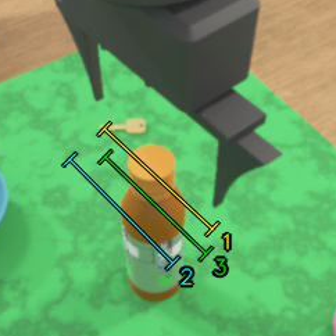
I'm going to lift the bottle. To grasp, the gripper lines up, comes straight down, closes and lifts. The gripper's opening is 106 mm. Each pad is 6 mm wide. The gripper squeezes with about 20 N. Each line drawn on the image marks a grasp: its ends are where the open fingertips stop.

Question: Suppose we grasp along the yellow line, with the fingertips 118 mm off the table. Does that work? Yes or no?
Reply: Yes
